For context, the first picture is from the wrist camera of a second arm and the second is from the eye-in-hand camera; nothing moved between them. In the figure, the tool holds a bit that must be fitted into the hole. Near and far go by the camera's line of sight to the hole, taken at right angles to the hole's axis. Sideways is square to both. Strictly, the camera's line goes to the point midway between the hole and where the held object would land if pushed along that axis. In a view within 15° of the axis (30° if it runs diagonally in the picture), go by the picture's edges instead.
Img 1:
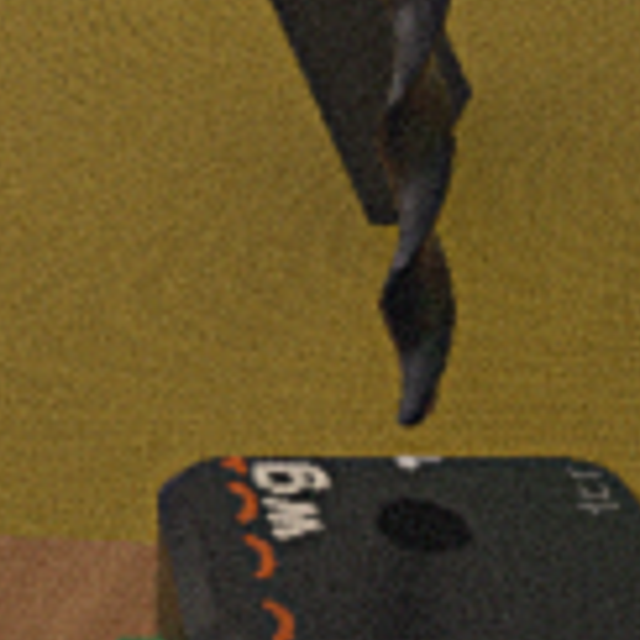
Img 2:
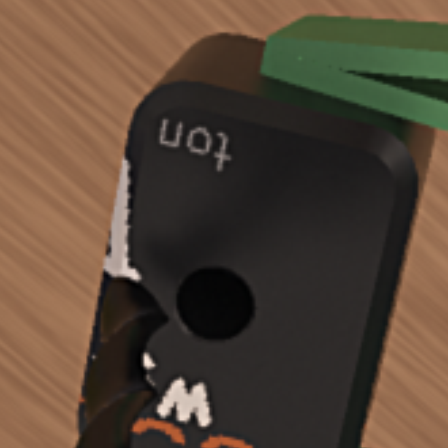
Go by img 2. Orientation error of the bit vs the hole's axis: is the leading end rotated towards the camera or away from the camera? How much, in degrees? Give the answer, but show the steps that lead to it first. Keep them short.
If it were straight, the bit would be seen about 21° from end-on
It's seen about 24° from end-on
Its rear end leans 24 - 21 = 3° away from the camera, so its leading end points towards the camera
So: towards, 3°

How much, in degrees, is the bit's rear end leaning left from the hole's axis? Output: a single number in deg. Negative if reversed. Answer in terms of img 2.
-9

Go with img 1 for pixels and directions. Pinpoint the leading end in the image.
[418, 406]

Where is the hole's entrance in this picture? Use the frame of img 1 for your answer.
[423, 523]

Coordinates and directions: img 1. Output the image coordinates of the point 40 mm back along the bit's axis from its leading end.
[413, 9]

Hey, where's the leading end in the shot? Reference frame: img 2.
[138, 299]

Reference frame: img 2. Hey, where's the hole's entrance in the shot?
[214, 305]

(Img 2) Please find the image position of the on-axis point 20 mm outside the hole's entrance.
[179, 368]

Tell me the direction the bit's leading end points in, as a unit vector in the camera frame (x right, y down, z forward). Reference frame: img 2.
[-0.07, -0.47, 0.88]

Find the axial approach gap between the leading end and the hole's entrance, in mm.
7.0 mm

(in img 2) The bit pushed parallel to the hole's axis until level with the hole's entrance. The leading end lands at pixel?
[151, 279]

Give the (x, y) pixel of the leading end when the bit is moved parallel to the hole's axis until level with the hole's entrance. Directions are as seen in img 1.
[415, 477]

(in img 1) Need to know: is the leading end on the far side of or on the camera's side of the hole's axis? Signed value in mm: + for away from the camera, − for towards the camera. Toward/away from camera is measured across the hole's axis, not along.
6.9

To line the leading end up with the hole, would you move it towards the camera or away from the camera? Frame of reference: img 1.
towards
